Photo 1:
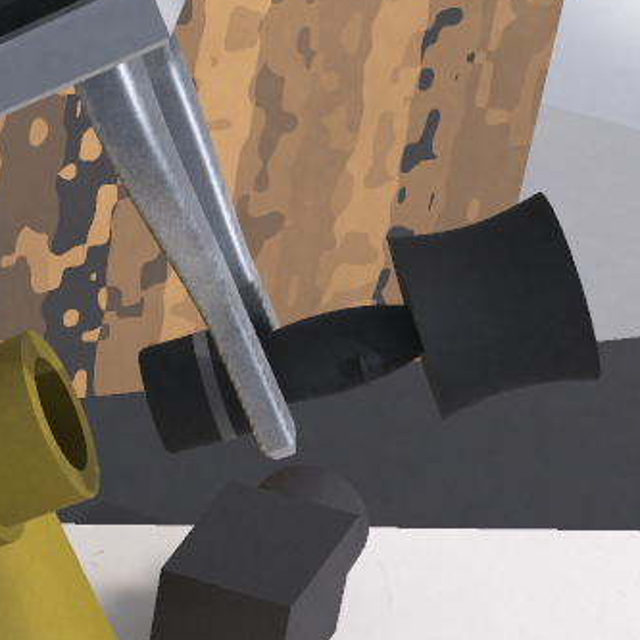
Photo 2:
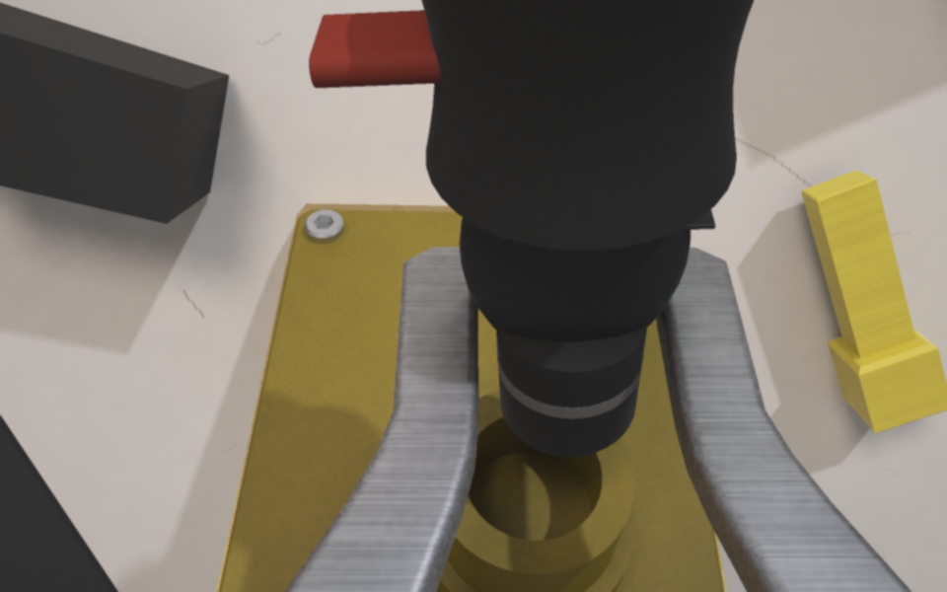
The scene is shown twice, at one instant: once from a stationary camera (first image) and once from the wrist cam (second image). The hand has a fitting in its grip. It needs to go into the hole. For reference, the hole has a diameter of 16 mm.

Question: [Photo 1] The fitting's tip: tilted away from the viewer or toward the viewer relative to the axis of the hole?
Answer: Toward
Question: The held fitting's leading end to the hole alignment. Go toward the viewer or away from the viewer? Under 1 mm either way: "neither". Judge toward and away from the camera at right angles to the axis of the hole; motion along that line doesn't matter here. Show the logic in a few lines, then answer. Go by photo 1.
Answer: Photo 1: tip at x=154, y=402, hole at x=61, y=413
Photo 2: tip at x=567, y=402, hole at x=532, y=472
Let g be the gap along the axis, d the offset away from photo 1's camera, and s the offset downward in photo 1
s ≈ 2.9 mm
In photo 1 it looks 11.4 mm out along the axis: 0.97 g + 0.26 d = 11.4
In photo 2 it looks 2.5 mm across the axis (right is positive): -0.99 d + 0.13 s = 2.5
Solving: g = 12.3 mm, d = -2.1 mm
Answer: Away
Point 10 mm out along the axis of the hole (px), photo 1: x=131, y=386
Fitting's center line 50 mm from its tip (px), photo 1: x=567, y=286
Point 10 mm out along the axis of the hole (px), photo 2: x=538, y=431
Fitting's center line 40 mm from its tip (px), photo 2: x=581, y=55
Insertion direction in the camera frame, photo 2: [0.00, 0.61, 0.79]
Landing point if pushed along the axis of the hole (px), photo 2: x=557, y=456
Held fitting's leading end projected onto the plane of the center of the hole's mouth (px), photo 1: x=65, y=435
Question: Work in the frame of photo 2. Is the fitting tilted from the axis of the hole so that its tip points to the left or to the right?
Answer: Right
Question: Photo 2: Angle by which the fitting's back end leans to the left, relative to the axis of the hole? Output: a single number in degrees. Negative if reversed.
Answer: 5
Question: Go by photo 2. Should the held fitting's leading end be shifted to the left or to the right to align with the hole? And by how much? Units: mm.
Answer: Left, 2.5 mm
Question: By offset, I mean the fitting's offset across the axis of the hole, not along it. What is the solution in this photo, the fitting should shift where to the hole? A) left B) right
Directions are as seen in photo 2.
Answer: A
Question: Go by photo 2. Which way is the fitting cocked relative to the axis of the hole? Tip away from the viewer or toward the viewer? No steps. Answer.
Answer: Toward
